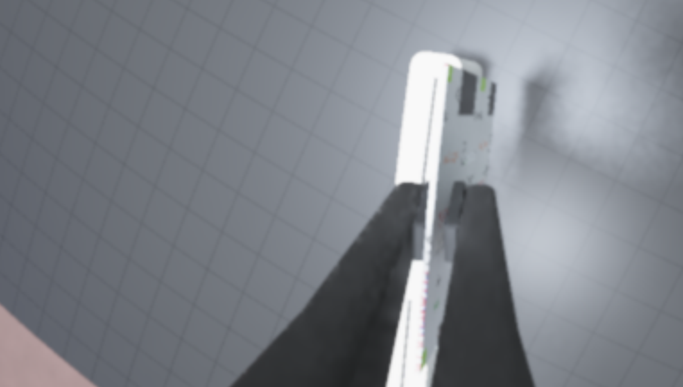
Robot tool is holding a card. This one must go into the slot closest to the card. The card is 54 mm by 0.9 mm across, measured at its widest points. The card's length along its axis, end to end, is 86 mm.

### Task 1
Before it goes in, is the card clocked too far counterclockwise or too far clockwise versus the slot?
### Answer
counterclockwise

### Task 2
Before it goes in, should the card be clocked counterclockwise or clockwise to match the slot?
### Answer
clockwise

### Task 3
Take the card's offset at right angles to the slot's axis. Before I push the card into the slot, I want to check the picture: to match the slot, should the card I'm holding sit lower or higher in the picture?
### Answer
higher

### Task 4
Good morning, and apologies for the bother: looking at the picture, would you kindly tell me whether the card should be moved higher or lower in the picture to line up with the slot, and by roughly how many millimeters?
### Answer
Higher, by 2 mm

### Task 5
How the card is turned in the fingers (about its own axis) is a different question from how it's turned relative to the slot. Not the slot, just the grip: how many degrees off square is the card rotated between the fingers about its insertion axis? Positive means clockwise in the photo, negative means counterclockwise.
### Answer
4°

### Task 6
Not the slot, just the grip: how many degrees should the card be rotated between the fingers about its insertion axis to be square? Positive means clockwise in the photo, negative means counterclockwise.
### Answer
-4°

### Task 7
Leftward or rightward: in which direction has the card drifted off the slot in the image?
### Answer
Rightward

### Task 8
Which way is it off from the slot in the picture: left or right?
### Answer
Right

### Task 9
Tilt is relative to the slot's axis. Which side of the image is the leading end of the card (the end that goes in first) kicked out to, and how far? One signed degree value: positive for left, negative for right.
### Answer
3°

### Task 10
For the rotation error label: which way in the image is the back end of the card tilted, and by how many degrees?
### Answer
Right, 3°

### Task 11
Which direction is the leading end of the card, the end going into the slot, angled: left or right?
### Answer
left
